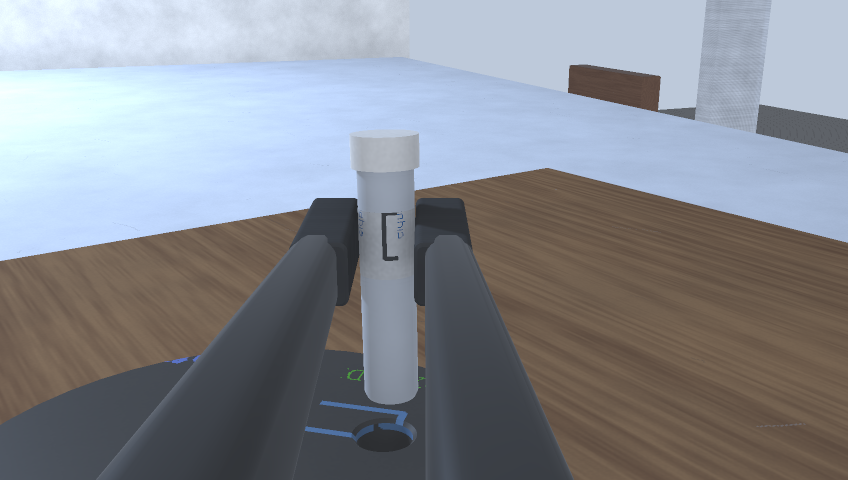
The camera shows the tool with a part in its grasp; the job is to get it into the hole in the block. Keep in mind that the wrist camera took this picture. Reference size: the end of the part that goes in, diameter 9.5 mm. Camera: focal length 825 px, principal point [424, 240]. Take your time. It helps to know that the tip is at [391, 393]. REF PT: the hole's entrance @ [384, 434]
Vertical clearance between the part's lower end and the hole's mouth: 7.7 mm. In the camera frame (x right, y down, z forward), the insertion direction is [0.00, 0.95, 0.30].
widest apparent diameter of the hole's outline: 58 px
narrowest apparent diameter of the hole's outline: 30 px
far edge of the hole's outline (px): [384, 419]
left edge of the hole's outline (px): [355, 435]
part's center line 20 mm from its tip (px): [388, 286]
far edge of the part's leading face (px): [391, 383]
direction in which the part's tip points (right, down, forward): [0.02, 0.97, 0.25]
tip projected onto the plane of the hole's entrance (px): [392, 432]
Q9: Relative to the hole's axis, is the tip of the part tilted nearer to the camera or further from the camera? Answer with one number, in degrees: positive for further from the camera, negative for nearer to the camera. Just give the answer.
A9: -3
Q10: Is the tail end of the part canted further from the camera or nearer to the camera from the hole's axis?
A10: further
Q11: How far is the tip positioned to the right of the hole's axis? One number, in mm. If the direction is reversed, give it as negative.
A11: 1
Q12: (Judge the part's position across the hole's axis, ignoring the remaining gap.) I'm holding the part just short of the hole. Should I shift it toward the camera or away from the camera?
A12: I should shift it toward the camera.
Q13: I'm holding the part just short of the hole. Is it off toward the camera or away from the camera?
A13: It's off away from the camera.
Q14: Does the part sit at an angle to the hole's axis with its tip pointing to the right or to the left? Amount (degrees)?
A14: right, 1°
